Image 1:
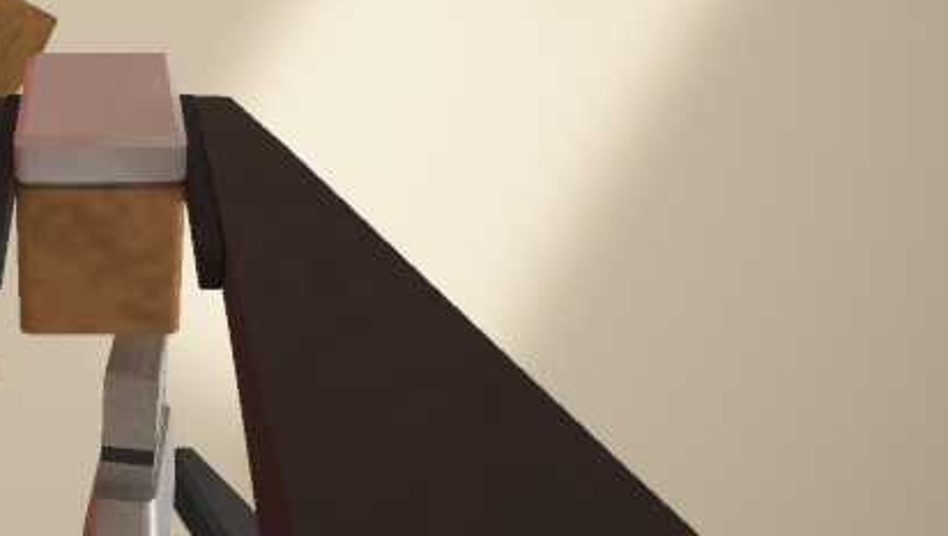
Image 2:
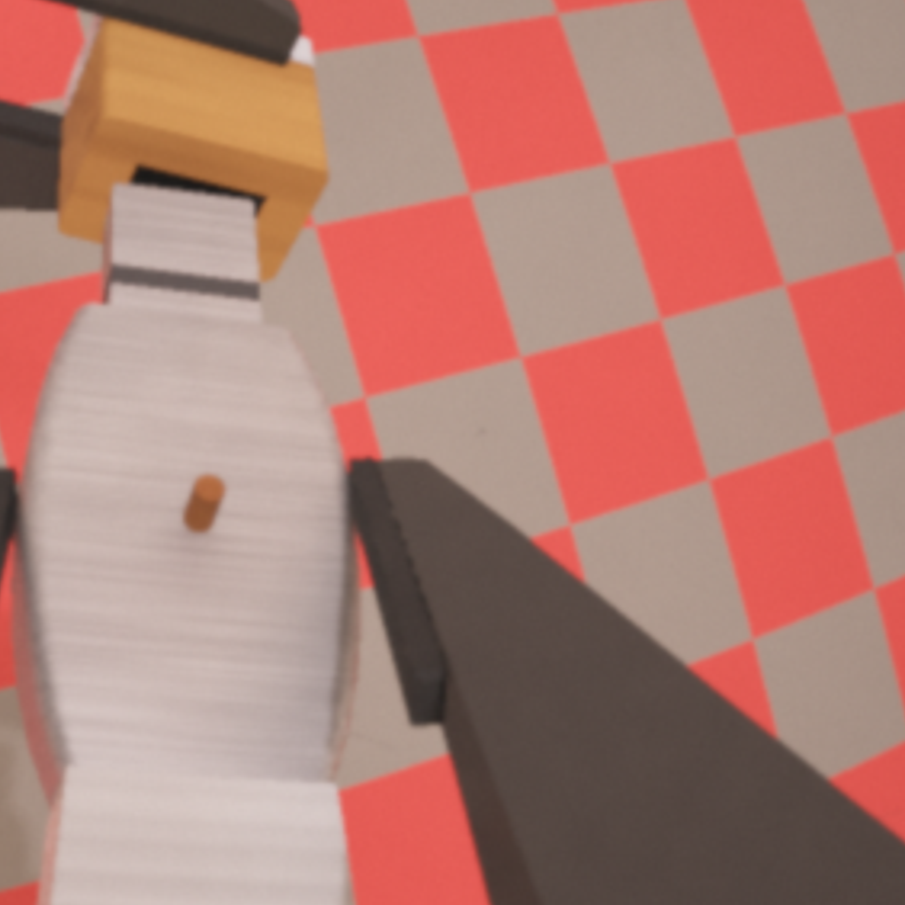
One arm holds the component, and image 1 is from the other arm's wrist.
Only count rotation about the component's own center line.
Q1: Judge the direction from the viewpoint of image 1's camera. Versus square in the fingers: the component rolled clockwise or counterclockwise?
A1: counterclockwise

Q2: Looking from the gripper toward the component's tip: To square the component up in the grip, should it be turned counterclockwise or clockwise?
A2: counterclockwise
